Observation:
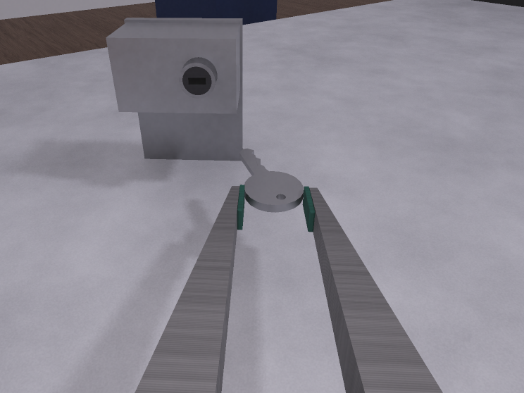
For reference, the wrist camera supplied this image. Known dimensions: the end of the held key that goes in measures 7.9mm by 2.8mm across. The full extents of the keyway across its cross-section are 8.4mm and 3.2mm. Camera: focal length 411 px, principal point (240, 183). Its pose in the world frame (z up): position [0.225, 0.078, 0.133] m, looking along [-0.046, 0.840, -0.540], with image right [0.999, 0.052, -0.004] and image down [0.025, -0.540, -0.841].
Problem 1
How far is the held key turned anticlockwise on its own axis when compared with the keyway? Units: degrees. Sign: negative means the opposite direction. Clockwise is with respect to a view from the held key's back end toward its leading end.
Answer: 0

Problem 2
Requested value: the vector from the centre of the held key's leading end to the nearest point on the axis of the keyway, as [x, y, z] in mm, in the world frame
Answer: [-23.2, 0.0, 33.7]

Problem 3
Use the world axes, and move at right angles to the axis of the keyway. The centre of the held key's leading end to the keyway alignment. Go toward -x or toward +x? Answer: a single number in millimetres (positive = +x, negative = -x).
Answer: -23.2

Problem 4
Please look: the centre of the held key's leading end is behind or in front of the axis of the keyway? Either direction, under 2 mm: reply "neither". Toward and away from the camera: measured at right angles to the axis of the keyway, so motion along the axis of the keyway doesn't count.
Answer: behind

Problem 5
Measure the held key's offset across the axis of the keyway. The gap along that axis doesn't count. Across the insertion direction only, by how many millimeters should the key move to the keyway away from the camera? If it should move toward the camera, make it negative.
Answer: -27.6 mm

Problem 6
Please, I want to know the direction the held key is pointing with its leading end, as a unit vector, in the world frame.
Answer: [-0.38, 0.93, 0.02]

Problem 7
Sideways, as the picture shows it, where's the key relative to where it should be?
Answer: Too far right

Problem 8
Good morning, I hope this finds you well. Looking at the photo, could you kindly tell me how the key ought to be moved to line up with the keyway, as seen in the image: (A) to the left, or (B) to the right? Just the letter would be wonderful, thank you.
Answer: A

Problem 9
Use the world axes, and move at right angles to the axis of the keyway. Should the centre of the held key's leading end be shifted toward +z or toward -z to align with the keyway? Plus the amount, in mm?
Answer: 33.7 mm +z

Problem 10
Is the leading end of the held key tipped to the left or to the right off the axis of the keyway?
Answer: left

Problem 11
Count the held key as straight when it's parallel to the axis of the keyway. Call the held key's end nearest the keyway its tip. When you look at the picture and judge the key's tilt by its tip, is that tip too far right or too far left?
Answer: The tip is too far left.

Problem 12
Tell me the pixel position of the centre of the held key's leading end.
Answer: (244, 151)

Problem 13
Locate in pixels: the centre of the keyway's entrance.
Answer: (197, 81)

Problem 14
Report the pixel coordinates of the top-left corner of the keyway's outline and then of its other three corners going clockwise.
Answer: (188, 77), (205, 77), (205, 84), (188, 84)

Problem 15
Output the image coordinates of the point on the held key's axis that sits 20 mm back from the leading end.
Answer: (259, 171)

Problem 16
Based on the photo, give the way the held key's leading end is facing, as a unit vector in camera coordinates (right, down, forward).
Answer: [-0.33, -0.53, 0.78]

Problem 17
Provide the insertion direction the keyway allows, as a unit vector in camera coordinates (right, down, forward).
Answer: [0.05, -0.54, 0.84]

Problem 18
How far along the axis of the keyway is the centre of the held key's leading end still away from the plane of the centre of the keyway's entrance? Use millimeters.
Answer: 6.3 mm

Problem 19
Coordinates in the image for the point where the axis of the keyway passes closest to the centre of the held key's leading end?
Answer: (195, 85)

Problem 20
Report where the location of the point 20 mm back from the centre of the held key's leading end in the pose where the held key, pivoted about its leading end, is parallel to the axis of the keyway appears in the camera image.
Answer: (243, 171)

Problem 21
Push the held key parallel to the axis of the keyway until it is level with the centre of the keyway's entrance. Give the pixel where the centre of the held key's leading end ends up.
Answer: (245, 145)
